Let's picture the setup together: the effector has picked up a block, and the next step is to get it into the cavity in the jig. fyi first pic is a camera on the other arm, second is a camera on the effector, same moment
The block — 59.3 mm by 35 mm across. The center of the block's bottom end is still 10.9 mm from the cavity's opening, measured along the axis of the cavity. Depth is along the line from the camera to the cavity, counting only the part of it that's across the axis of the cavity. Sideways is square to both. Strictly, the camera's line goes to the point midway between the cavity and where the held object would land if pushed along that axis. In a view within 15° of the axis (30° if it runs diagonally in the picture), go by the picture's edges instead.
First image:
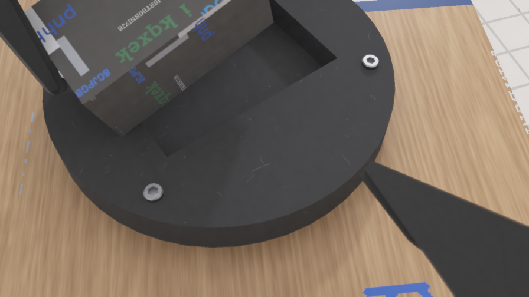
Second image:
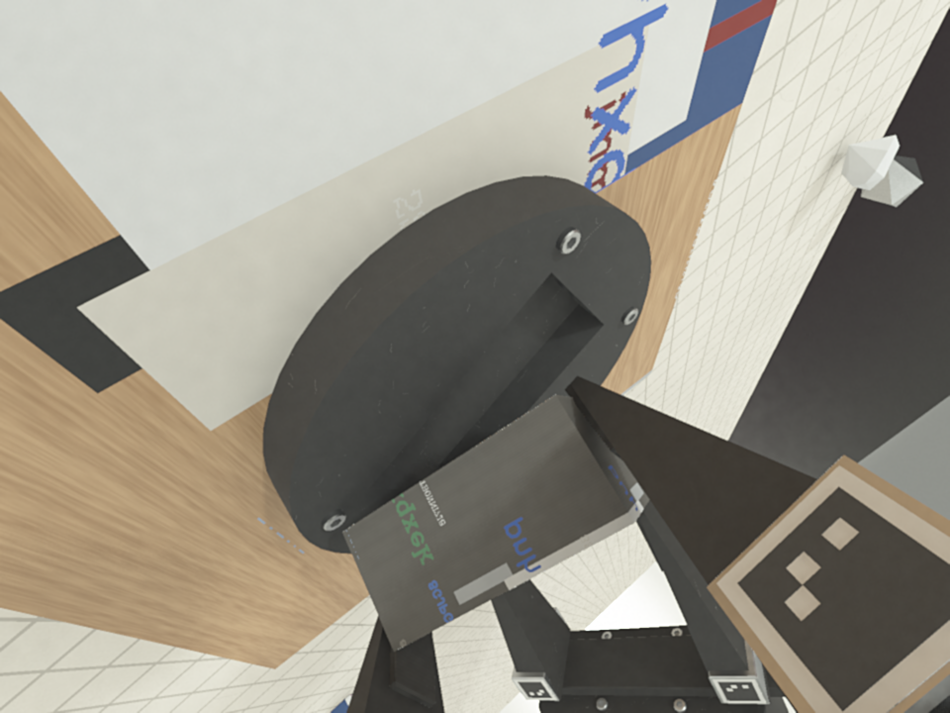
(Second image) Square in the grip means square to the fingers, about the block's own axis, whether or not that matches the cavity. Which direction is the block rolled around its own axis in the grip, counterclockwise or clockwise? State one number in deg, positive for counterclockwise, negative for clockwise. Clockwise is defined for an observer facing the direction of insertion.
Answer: 1
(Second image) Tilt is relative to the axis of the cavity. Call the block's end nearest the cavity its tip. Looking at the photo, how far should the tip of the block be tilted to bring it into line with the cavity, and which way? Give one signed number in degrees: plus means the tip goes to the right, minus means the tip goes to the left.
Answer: -13°
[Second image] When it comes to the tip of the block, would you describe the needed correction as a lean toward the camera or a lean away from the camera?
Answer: Away
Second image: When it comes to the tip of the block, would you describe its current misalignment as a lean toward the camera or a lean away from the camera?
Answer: Toward
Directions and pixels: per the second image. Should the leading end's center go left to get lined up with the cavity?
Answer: no
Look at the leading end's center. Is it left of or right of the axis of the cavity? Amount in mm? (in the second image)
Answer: 15.1 mm left
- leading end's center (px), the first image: [167, 40]
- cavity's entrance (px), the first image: [220, 63]
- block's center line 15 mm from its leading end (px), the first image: [153, 17]
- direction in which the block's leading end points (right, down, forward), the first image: [0.12, 0.29, 0.95]
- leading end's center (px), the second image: [473, 461]
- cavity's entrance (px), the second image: [497, 399]
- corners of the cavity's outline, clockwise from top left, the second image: [551, 272], [604, 324], [458, 489], [368, 489]
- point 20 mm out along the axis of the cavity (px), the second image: [547, 452]
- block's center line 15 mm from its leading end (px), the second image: [503, 518]
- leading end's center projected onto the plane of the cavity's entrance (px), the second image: [447, 431]
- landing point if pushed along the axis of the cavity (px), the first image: [172, 63]
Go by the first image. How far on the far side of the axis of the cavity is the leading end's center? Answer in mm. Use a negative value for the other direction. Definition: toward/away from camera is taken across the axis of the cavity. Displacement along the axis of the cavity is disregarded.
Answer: 2.8
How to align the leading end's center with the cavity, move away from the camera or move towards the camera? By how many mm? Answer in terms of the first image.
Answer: 2.8 mm towards
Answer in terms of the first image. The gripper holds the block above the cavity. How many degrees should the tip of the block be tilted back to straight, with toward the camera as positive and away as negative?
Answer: +15°
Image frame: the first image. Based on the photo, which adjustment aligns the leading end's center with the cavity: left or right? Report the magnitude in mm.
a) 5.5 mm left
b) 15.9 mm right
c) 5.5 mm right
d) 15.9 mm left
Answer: b
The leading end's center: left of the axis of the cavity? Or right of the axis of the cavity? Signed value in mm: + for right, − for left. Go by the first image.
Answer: -15.9
